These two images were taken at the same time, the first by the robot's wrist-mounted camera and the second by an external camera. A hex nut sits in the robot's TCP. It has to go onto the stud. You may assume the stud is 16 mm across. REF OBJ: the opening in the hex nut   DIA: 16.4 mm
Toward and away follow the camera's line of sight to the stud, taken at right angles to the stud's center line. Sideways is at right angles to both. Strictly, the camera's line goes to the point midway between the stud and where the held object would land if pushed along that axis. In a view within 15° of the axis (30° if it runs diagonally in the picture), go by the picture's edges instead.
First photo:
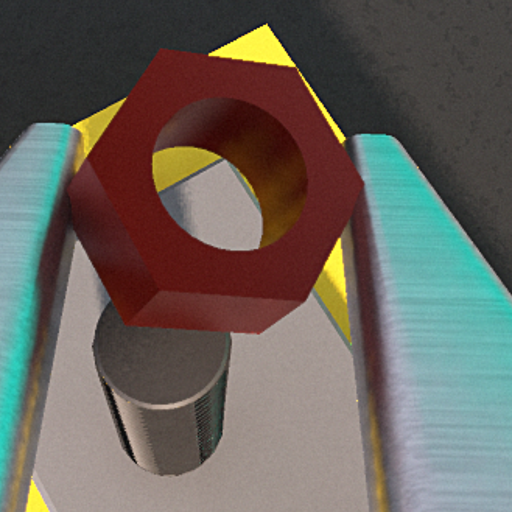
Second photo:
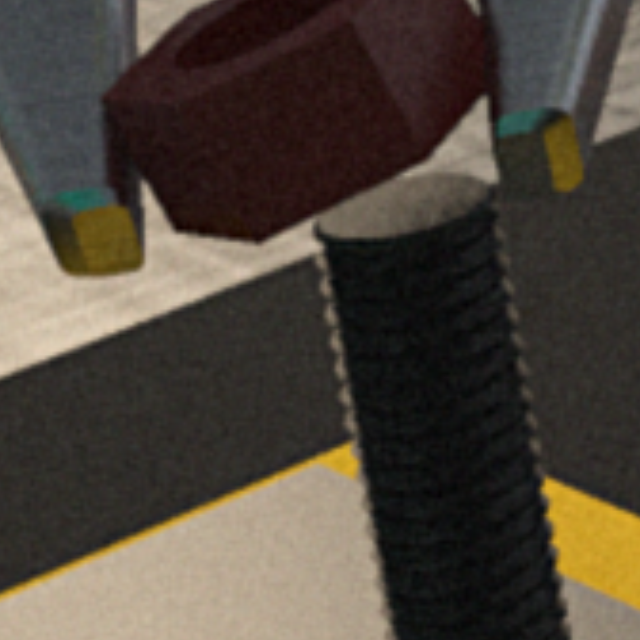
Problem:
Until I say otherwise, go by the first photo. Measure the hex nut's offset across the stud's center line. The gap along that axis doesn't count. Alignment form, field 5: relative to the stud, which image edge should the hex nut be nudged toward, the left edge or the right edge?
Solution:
Left edge
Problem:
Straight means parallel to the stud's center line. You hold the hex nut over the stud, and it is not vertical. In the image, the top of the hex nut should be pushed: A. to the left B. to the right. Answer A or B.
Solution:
A
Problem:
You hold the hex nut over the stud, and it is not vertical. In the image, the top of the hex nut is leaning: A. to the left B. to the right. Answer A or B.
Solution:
B
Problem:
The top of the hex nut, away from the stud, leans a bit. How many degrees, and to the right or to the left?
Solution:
17° to the right
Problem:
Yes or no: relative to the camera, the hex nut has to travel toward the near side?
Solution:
Yes
